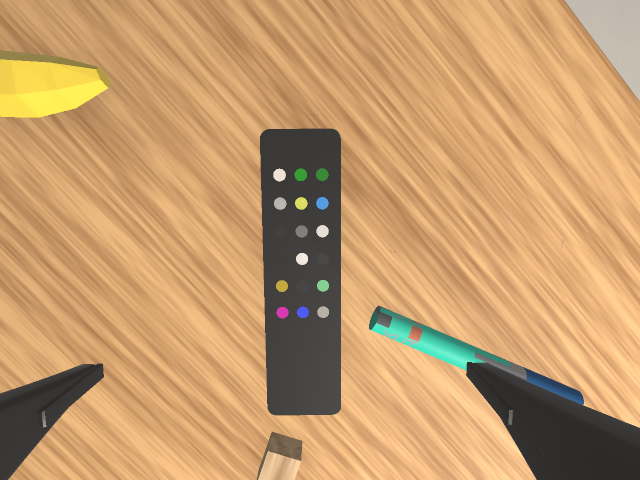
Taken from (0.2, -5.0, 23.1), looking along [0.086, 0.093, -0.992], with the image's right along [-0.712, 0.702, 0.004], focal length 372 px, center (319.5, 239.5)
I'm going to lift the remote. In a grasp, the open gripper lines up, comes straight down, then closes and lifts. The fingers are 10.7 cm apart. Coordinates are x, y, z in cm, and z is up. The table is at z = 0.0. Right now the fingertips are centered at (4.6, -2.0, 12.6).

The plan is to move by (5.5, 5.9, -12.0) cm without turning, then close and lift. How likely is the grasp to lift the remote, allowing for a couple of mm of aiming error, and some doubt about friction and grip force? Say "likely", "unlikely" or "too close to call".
too close to call

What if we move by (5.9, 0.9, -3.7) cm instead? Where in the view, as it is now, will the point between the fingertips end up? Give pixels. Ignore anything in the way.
(207, 437)

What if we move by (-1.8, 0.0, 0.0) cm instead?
(329, 327)

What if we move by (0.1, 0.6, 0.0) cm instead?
(297, 383)

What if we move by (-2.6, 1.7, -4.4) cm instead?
(369, 306)

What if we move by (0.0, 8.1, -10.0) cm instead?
(399, 381)

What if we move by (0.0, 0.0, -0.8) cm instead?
(287, 357)
